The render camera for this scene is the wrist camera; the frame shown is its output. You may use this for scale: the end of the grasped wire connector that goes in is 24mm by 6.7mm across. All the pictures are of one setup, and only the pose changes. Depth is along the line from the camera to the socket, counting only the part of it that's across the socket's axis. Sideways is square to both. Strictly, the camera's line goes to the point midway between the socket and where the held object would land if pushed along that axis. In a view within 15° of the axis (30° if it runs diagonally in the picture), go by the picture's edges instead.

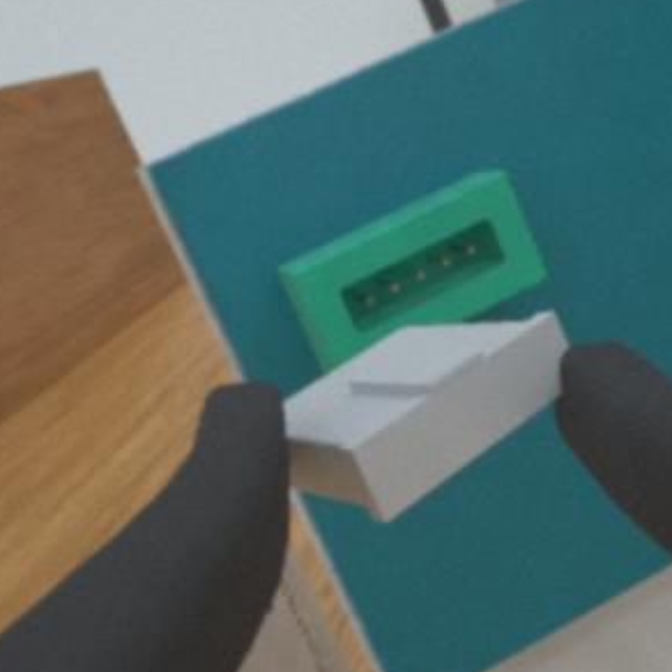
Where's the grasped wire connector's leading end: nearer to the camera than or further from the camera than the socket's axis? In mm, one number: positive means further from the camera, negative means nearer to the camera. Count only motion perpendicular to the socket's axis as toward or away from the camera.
-13.8
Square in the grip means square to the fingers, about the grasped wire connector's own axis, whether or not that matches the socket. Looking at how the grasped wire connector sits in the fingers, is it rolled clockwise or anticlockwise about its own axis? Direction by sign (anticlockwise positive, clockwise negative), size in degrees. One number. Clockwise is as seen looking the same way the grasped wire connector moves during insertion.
21
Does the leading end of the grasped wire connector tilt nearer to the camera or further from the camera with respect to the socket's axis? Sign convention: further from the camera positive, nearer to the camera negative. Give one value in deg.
-12
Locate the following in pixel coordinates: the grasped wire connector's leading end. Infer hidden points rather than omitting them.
(337, 401)
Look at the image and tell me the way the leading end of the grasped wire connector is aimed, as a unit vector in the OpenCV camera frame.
[-0.48, 0.06, 0.88]

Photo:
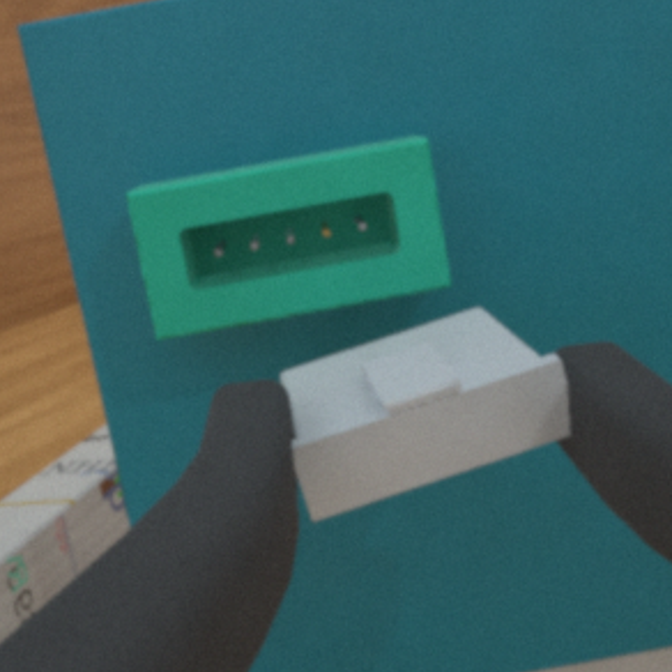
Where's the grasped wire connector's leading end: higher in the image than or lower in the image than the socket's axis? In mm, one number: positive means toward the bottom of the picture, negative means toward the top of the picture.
13.8
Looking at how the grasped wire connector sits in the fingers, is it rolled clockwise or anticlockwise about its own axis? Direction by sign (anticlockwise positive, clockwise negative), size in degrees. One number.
11
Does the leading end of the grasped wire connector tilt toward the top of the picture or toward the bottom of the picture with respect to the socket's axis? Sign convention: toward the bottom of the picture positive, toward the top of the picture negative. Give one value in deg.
-1
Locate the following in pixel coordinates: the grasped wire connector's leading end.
(389, 366)
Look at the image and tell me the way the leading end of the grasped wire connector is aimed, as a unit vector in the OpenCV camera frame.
[-0.10, -0.20, 0.98]
